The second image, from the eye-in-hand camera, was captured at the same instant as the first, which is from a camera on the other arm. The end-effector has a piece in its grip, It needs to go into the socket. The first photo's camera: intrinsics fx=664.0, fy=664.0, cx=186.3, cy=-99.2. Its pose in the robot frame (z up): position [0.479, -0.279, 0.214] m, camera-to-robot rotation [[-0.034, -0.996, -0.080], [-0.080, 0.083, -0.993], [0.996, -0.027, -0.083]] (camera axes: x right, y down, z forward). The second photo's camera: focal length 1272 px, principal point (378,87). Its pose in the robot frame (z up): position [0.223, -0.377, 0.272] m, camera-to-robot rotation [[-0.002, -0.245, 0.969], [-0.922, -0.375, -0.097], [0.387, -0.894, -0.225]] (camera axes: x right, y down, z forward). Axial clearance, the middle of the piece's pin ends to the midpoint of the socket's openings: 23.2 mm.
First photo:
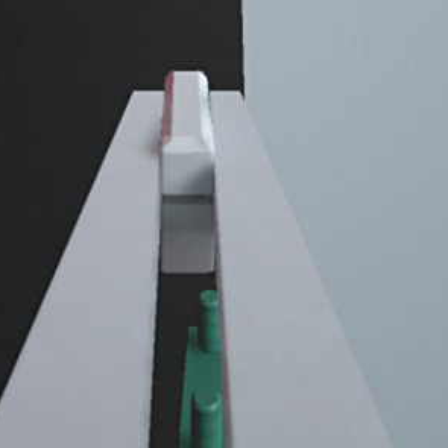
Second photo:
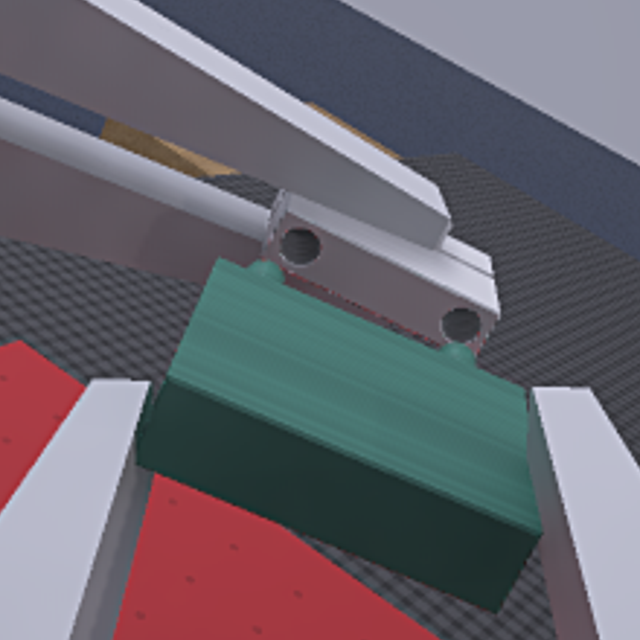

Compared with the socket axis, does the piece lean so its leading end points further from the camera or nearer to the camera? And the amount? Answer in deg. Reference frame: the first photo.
2° further
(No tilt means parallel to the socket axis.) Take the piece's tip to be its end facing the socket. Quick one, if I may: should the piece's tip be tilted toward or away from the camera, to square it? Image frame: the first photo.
Toward
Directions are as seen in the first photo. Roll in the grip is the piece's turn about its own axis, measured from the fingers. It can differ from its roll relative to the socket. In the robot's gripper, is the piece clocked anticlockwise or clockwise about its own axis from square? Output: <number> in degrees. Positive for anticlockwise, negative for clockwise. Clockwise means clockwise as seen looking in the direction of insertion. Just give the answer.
-22
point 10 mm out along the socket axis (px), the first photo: (186,261)
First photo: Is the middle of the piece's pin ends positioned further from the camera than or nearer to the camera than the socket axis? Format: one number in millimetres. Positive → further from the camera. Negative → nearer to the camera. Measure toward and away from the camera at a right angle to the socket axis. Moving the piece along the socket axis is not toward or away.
-5.1
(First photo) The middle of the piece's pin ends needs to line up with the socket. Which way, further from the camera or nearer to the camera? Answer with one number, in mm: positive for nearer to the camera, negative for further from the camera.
-5.1
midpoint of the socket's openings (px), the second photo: (381,286)
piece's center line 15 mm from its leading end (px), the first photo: (208,413)
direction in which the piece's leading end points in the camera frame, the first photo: [0.00, -1.00, -0.04]
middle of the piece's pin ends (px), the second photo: (360,318)
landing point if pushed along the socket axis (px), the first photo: (208,229)
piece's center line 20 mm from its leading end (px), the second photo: (350,390)
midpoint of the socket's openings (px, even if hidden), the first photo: (186,214)
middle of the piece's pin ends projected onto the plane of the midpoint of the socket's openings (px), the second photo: (364,249)
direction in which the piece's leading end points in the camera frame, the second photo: [0.05, -0.26, 0.97]
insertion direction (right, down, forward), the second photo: [0.01, -0.27, 0.96]
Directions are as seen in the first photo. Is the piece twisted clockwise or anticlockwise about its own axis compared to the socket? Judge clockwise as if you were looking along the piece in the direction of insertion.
anticlockwise
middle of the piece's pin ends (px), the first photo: (208,340)
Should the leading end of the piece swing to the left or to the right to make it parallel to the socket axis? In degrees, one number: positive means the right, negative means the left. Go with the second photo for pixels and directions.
-2
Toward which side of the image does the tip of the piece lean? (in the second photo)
Right
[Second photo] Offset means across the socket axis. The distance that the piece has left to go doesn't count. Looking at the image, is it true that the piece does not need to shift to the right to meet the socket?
No
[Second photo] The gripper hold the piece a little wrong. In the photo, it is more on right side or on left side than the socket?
Left side
